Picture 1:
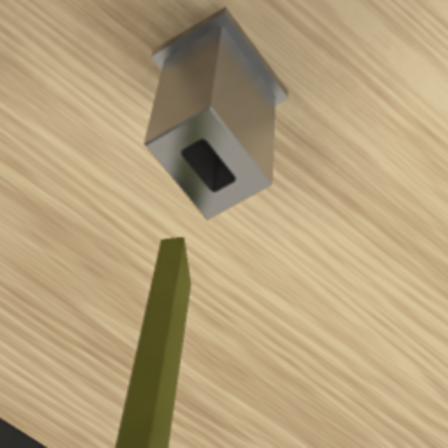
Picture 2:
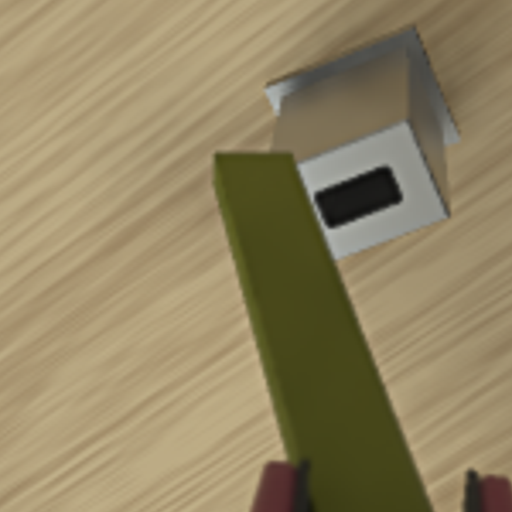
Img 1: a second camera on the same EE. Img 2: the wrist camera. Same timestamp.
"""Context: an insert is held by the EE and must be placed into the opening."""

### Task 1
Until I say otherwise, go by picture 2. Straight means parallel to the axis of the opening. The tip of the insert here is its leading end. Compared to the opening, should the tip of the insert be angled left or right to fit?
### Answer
Right.
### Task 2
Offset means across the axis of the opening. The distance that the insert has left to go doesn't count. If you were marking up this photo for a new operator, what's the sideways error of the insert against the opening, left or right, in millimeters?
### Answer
Left, 13.8 mm
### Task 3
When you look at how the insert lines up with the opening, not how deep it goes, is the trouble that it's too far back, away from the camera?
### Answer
No
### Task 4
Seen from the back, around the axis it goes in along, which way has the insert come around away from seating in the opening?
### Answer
Clockwise
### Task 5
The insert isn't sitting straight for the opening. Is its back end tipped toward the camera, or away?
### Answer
Away
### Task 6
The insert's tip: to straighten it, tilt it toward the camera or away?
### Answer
Away, by 2°.
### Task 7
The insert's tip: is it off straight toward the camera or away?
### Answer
Toward, by 2°.
